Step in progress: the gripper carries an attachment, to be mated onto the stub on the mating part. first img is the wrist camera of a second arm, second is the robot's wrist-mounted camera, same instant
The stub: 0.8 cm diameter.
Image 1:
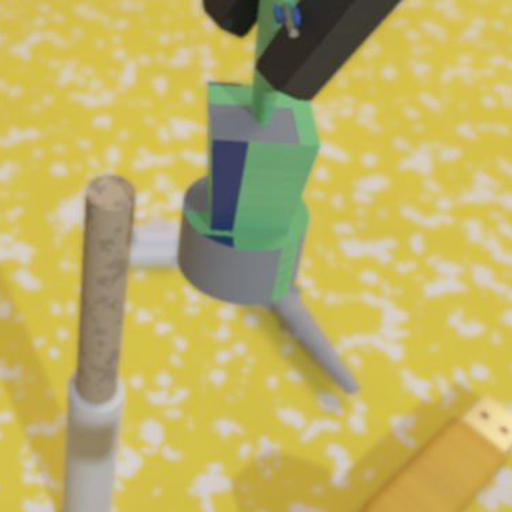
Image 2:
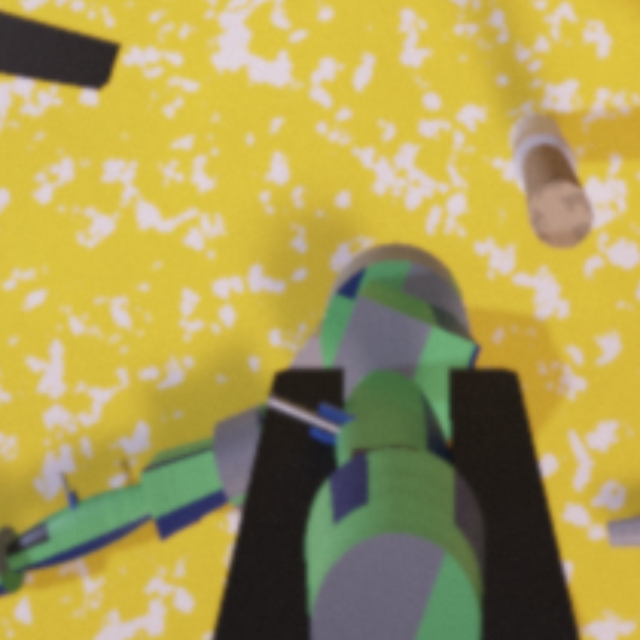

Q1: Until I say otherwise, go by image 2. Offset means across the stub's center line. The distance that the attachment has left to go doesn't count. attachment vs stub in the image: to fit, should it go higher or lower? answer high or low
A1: high

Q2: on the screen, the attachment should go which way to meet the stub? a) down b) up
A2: b

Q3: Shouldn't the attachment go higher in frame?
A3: Yes

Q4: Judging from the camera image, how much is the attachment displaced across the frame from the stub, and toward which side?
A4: 20 mm toward the left

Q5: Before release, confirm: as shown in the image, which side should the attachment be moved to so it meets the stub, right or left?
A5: Right

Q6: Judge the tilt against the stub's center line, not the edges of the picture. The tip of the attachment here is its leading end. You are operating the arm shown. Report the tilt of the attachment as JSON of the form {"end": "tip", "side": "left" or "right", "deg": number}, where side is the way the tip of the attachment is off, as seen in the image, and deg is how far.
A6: {"end": "tip", "side": "left", "deg": 5.4}

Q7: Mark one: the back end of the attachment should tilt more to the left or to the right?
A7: left

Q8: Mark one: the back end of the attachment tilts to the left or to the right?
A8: right
